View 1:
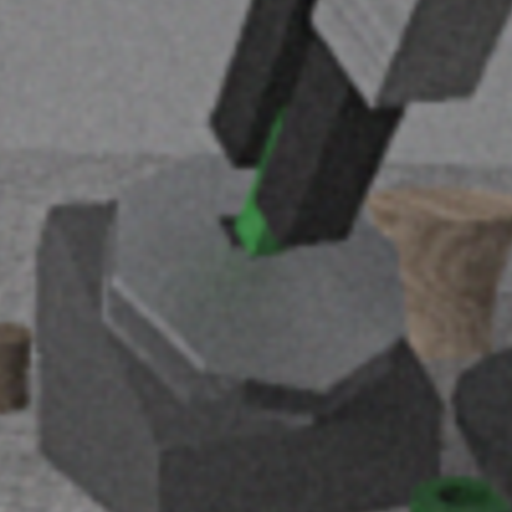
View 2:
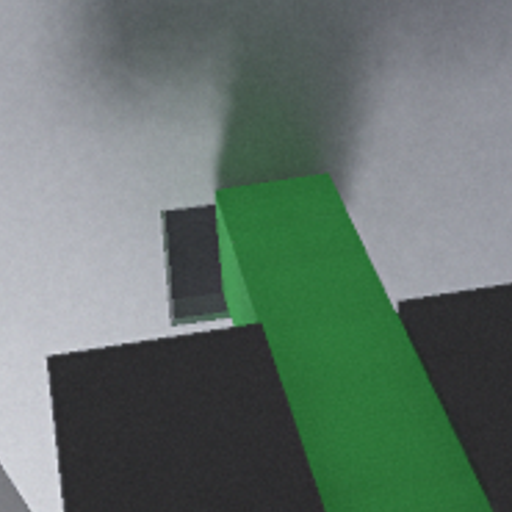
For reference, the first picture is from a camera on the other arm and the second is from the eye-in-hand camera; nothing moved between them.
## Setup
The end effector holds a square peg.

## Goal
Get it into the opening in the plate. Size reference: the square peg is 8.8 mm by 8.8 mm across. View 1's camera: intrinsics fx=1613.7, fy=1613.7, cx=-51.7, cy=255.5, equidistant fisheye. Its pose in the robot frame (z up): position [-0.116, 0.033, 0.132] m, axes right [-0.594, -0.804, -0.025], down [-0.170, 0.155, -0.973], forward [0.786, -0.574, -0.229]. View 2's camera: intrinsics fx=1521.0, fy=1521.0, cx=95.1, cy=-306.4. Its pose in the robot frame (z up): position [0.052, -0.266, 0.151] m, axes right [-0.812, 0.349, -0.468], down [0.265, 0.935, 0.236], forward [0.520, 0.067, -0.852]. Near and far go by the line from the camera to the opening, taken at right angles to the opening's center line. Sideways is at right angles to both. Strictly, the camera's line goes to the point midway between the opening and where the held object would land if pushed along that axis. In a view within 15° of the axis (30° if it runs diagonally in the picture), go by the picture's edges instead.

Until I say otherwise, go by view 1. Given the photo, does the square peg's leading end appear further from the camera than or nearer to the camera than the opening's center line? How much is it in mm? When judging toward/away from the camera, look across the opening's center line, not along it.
nearer, 1 mm

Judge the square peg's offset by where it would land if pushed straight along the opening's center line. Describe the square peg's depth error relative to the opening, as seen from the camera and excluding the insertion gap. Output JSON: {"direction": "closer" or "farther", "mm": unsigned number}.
{"direction": "closer", "mm": 1}

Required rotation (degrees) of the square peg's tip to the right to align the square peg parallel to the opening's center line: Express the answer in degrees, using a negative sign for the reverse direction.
0
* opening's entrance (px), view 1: (245, 231)
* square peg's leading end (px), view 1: (260, 241)
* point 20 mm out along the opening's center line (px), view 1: (272, 162)
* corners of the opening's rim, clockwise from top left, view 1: (217, 217), (255, 213), (272, 244), (234, 248)
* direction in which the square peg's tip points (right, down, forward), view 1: [-0.16, 0.69, 0.71]
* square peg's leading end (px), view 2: (274, 230)
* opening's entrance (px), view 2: (230, 260)
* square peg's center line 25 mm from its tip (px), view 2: (364, 461)
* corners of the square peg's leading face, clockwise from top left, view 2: (212, 187), (327, 170), (335, 273), (222, 290)
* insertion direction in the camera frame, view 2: [-0.10, -0.21, 0.97]
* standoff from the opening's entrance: 0 mm
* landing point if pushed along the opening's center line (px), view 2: (274, 229)
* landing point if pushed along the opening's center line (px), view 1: (260, 242)

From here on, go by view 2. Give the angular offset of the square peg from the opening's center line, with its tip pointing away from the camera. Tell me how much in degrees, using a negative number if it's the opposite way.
0
